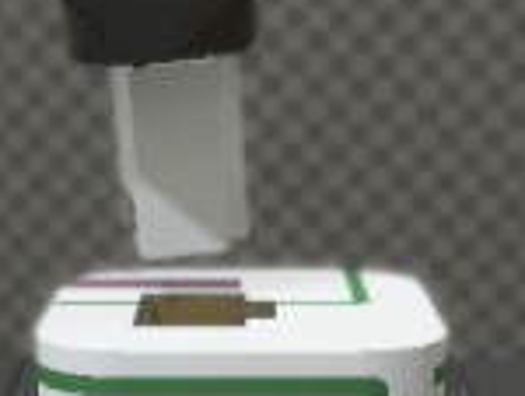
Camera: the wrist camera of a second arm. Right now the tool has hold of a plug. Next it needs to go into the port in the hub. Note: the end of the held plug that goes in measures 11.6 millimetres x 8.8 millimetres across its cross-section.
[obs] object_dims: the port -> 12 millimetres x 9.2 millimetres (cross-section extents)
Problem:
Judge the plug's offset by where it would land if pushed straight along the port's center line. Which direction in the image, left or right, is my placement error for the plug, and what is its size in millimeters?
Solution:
Left, 1.2 mm

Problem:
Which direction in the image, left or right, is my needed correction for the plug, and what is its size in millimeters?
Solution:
Right, 1.2 mm

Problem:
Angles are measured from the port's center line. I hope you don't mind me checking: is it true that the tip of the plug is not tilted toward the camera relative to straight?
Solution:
Yes

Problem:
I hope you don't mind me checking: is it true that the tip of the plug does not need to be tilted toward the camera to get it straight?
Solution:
No

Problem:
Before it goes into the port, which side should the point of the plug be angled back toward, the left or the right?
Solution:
It should be angled back toward the left.

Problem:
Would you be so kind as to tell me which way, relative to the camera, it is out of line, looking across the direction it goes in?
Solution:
Away from the camera

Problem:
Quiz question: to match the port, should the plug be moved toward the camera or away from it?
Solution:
Toward it

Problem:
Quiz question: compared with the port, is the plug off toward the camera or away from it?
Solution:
Away from it
